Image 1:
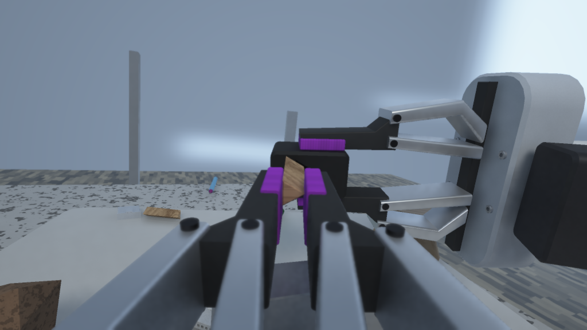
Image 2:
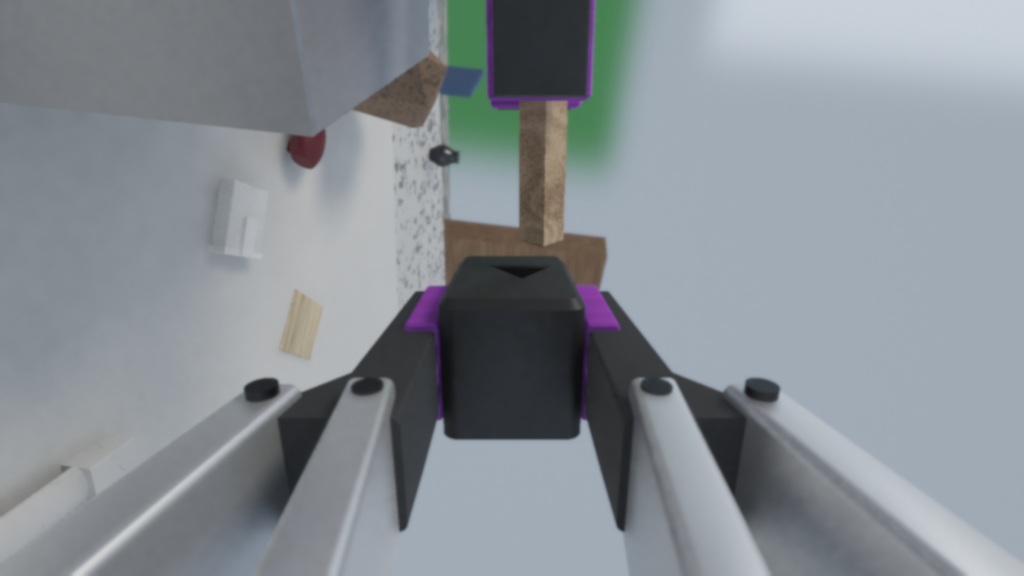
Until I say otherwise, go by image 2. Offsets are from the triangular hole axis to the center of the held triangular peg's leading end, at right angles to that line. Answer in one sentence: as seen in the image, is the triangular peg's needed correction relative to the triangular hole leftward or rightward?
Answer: Its needed correction is leftward.

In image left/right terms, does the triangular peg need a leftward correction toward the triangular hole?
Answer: Yes

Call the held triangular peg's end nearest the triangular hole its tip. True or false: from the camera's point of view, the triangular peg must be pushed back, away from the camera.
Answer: False

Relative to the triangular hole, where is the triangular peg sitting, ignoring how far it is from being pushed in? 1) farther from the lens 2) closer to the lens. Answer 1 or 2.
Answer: 1

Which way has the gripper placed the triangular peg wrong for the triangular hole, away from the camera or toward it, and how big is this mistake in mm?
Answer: Away from the camera, 6.5 mm.
